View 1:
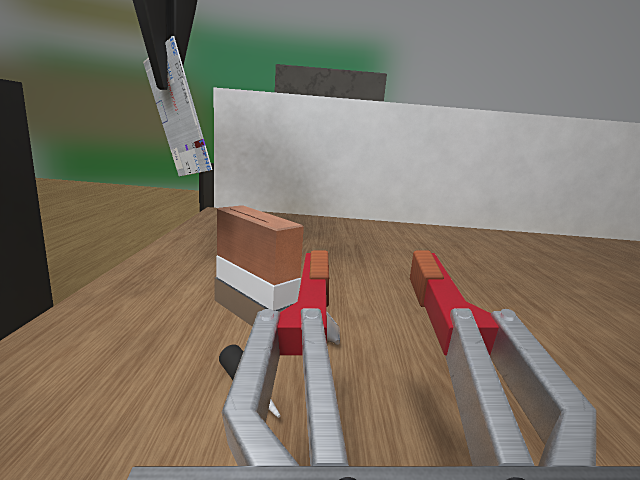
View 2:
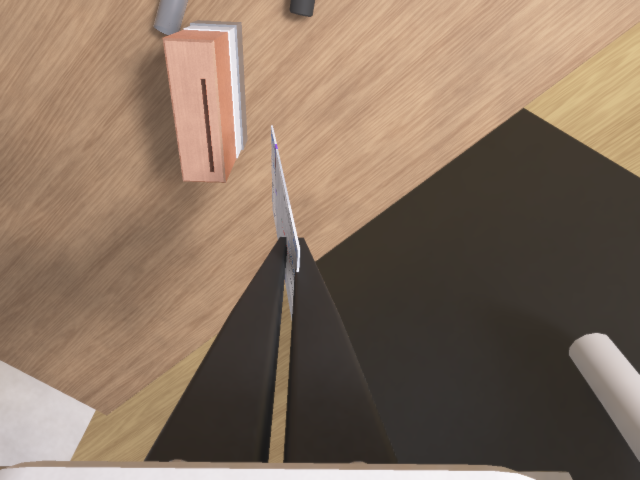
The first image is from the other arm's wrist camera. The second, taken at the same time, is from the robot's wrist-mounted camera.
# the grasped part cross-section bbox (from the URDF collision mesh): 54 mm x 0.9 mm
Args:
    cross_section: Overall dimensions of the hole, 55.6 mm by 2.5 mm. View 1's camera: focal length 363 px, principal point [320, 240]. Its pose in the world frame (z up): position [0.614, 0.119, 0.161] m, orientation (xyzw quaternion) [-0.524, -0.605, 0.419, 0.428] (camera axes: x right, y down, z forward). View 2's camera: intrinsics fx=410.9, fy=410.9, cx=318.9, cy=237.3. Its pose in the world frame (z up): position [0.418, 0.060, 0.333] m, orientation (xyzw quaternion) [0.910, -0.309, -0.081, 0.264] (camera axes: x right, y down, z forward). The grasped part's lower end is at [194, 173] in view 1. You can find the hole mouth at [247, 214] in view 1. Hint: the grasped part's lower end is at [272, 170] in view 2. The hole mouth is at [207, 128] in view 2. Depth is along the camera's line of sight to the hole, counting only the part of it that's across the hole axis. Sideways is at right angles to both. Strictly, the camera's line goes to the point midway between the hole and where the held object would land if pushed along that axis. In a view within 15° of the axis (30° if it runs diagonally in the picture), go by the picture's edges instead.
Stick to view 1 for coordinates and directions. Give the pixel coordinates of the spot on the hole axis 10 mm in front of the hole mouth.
[248, 203]

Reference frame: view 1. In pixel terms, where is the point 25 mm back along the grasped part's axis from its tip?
[184, 139]

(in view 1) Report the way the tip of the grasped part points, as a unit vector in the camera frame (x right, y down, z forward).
[0.21, 0.94, 0.26]

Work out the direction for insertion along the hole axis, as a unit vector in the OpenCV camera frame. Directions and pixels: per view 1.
[-0.08, 0.96, 0.28]

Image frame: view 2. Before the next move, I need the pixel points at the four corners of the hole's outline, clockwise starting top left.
[200, 79], [205, 79], [214, 172], [210, 172]

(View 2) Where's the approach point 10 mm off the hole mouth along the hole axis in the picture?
[204, 133]

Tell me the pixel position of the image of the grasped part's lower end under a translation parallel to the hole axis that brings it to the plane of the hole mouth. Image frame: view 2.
[276, 148]

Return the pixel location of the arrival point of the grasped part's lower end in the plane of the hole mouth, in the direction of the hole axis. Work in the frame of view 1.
[195, 217]

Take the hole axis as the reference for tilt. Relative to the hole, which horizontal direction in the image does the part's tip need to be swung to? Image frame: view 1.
Left

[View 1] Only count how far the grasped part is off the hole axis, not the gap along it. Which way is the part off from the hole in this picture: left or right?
left

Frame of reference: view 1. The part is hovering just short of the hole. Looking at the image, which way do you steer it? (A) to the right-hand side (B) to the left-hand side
A

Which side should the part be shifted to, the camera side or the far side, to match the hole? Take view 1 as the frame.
The far side, 11.8 mm.

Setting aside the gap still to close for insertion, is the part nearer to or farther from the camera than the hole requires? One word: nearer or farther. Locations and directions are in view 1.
nearer

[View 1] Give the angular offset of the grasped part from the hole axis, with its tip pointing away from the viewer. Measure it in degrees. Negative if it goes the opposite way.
-5

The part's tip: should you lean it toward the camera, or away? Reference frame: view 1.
away
